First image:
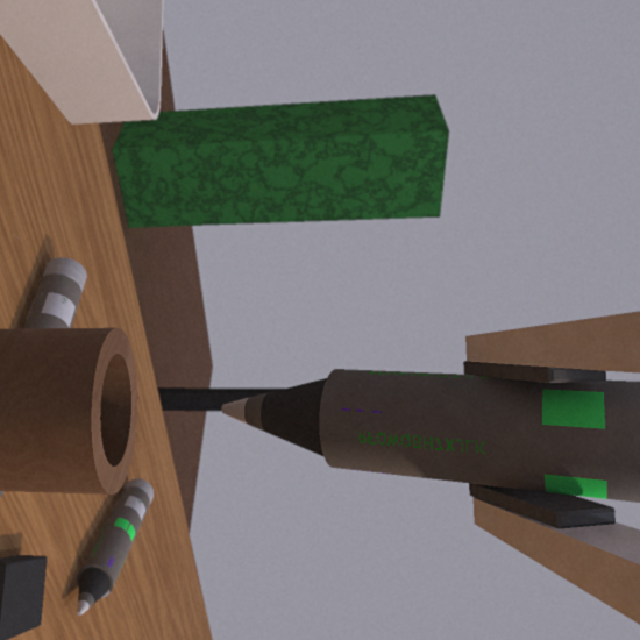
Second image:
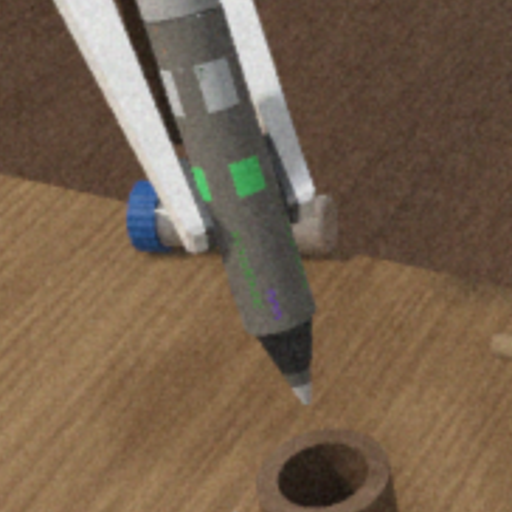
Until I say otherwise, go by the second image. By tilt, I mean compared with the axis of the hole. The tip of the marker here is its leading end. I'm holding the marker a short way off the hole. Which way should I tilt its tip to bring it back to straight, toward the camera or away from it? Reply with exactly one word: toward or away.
away
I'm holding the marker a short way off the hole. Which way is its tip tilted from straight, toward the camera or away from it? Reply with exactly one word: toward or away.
toward
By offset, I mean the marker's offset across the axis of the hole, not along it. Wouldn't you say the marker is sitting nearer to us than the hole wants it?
No
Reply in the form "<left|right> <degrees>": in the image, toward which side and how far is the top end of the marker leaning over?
left 5
